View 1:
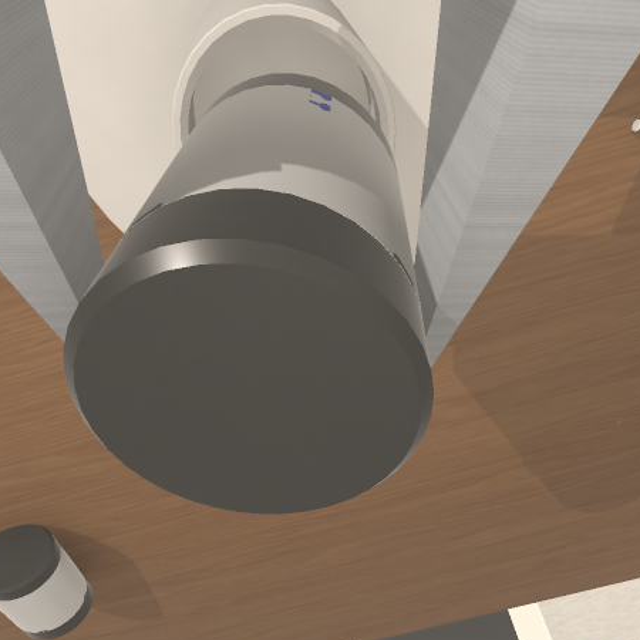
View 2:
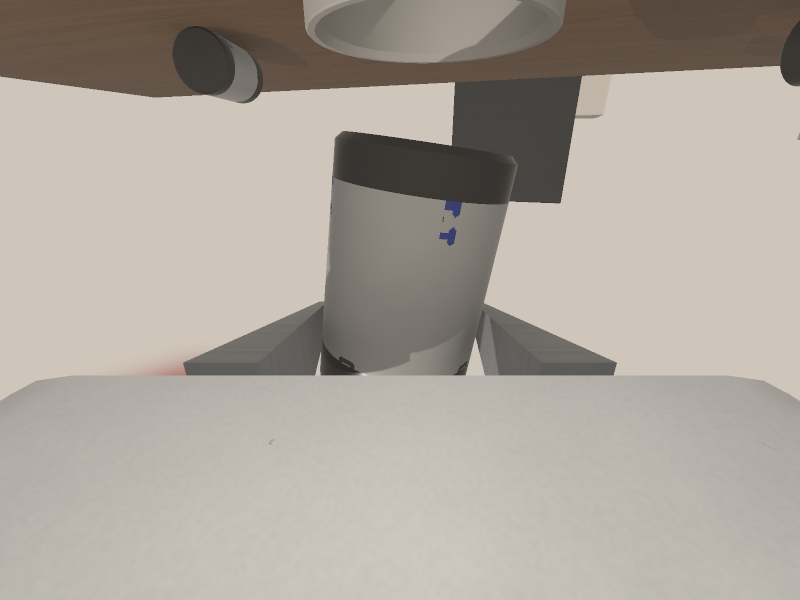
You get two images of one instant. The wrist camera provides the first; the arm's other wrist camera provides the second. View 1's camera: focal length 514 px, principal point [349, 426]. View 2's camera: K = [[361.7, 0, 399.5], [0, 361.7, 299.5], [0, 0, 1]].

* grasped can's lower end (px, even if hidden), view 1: [294, 194]
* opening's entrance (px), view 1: [287, 145]
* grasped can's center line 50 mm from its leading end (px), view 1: [274, 300]
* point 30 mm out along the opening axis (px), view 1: [294, 187]
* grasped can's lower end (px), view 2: [427, 144]
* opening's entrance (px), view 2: [430, 37]
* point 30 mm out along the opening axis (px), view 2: [427, 160]
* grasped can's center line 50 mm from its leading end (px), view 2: [403, 298]
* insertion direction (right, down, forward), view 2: [0.00, -0.92, -0.39]
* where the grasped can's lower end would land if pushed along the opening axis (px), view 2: [430, 41]
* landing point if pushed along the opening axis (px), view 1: [288, 158]

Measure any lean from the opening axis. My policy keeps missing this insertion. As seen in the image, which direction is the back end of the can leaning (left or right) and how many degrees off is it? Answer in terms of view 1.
Left, 8 degrees

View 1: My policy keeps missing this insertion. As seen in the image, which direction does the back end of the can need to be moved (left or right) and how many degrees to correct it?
Right, 8 degrees

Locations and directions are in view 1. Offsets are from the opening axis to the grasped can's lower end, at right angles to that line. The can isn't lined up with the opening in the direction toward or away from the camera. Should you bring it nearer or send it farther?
Nearer

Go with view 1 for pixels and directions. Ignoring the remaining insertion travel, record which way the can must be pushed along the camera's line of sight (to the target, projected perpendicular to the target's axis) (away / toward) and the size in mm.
Toward, 3.5 mm

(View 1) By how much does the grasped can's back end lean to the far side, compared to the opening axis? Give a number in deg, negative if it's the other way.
-1
